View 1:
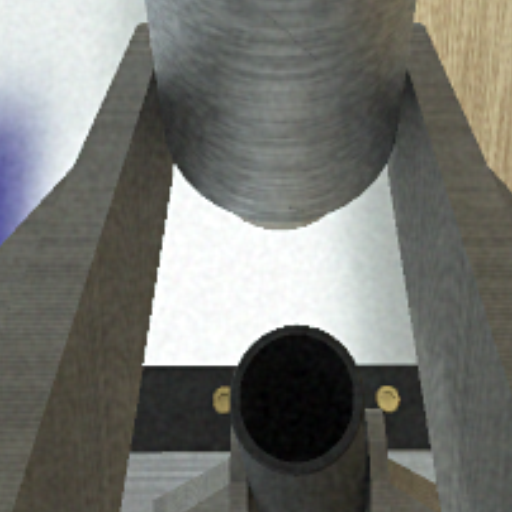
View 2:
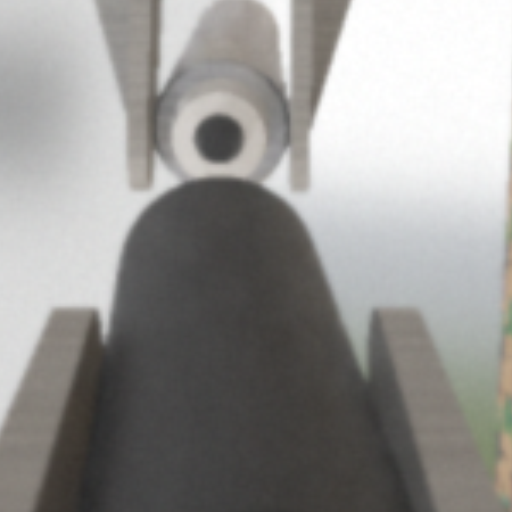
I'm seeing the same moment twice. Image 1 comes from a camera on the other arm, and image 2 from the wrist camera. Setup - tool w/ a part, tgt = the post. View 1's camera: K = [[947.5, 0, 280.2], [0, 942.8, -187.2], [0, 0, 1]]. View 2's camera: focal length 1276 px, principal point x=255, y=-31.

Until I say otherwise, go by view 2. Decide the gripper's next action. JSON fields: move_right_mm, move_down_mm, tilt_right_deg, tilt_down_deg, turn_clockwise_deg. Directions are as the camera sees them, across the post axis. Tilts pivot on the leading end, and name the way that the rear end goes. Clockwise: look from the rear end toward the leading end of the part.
{"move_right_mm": -1.9, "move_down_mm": -0.3, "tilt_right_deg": -4, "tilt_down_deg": 0, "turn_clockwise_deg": 0}
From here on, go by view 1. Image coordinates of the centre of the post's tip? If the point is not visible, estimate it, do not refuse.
x=280, y=191
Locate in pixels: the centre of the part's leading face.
x=296, y=395
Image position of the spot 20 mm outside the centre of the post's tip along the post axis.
x=280, y=290
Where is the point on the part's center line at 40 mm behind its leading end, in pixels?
x=310, y=490
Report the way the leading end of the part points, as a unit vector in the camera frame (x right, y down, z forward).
[-0.07, -0.76, -0.65]
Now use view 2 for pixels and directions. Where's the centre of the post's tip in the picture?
x=217, y=146
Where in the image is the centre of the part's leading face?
x=218, y=273
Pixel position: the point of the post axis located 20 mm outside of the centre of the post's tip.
x=210, y=184
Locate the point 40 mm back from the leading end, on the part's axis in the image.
x=241, y=507
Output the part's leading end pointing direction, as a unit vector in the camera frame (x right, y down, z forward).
[-0.06, -0.06, 1.00]
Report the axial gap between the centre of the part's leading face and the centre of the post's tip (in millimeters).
50.6 mm
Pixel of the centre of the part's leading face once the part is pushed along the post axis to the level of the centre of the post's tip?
x=233, y=149
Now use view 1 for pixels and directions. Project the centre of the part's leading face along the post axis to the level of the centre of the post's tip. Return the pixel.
x=302, y=188
